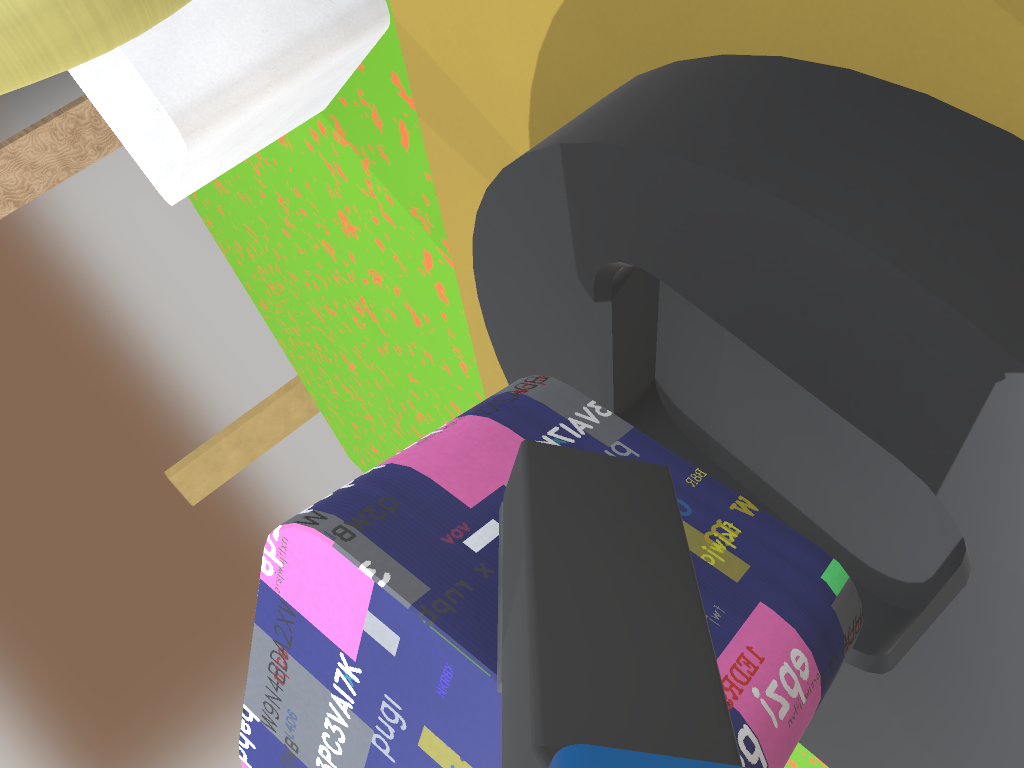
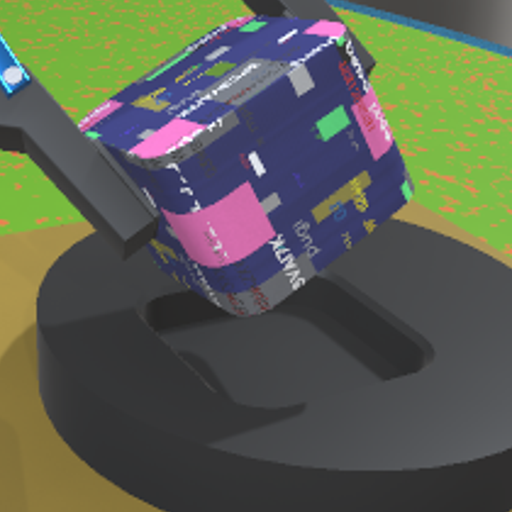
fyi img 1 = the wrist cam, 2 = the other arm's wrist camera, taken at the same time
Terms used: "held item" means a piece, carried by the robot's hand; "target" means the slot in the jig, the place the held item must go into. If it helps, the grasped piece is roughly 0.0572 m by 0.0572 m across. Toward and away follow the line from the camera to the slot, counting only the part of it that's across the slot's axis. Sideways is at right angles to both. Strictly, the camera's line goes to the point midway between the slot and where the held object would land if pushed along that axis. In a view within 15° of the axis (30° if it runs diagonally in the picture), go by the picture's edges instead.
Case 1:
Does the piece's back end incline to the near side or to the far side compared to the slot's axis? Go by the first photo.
Near side
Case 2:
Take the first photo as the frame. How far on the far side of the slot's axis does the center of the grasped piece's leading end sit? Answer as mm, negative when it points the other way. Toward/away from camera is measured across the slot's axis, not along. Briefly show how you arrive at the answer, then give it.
The first photo: leading end at (620, 601), slot at (743, 480)
The second photo: leading end at (281, 226), slot at (283, 326)
Let g be the gap along the axis, d the offset away from the first photo's camera, and s the offset downward in the first photo
s ≈ 0.9 mm
In the first photo it looks 25.4 mm out along the axis: 0.92 g + 0.4 d = 25.4
In the second photo it looks -3.7 mm across the axis (right is positive): 0.93 d - 0.38 s = -3.7
Solving: g = 29.2 mm, d = -3.6 mm
Answer: -3.6
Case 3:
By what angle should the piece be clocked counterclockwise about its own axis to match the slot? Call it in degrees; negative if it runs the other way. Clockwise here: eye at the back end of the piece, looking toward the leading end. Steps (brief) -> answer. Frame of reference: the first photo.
Across its leading end, its midline runs from (473, 493) to (792, 728)
Matched to the slot, that would run from (473, 493) to (792, 728)
So it's rolled about 0°
Answer: 0
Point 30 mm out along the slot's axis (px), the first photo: (608, 604)
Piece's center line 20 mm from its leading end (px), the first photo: (544, 681)
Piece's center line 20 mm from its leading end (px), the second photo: (248, 162)
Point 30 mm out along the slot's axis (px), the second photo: (295, 224)
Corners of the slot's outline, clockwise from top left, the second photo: (126, 296), (313, 261), (447, 359), (243, 413)
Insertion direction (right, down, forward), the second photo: [-0.06, 0.83, 0.56]
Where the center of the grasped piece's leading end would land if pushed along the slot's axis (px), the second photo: (270, 325)
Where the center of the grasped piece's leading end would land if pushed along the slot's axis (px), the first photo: (754, 478)
